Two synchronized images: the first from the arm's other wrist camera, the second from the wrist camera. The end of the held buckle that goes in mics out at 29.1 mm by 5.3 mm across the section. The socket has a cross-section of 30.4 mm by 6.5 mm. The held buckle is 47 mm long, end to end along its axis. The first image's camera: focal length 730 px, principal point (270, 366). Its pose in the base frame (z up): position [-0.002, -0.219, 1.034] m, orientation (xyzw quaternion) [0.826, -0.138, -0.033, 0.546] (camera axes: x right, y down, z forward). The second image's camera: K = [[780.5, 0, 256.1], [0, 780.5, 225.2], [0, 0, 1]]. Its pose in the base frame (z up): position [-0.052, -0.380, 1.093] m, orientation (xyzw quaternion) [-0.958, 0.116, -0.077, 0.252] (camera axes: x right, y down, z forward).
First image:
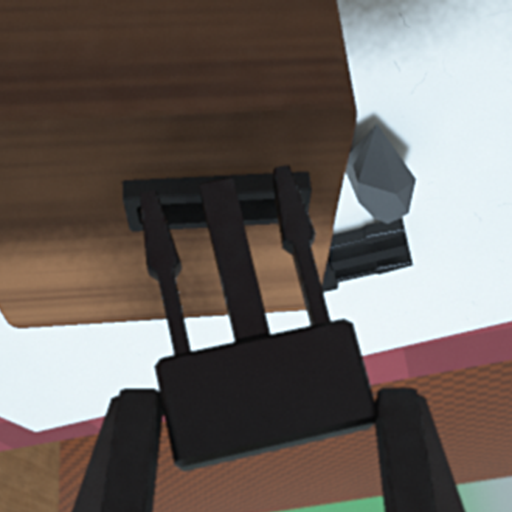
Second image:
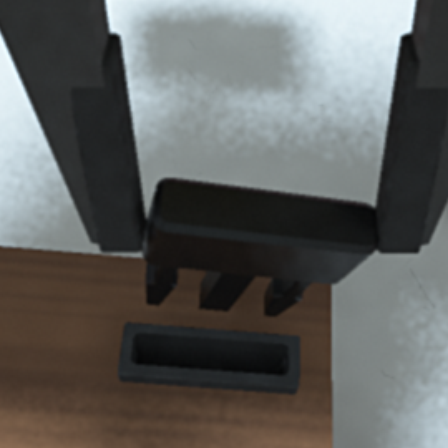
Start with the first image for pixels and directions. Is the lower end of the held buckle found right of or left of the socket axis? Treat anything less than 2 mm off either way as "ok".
ok
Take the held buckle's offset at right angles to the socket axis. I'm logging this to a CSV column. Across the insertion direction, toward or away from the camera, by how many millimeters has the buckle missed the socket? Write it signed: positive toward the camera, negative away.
11
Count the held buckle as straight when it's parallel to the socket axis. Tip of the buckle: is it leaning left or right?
Left.
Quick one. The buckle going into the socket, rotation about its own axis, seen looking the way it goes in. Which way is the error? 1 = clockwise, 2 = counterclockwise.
2
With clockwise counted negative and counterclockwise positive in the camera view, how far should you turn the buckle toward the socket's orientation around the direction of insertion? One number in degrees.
-2°
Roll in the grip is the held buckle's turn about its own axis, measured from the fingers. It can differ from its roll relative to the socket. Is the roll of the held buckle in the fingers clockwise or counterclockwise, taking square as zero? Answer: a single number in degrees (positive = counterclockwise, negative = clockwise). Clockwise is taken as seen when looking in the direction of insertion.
-2
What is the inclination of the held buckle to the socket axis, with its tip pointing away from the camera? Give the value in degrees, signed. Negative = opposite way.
-10
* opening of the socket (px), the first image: (218, 211)
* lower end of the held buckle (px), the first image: (216, 186)
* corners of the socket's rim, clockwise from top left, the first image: (135, 205), (300, 197), (297, 217), (139, 226)
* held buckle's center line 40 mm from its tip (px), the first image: (268, 406)
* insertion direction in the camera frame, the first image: [-0.09, -0.91, 0.40]
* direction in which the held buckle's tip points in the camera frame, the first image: [-0.23, -0.94, 0.23]
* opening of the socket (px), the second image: (211, 354)
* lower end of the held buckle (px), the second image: (213, 298)
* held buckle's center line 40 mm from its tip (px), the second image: (260, 230)
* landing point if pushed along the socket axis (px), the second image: (213, 303)
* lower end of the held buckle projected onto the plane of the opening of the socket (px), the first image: (215, 175)
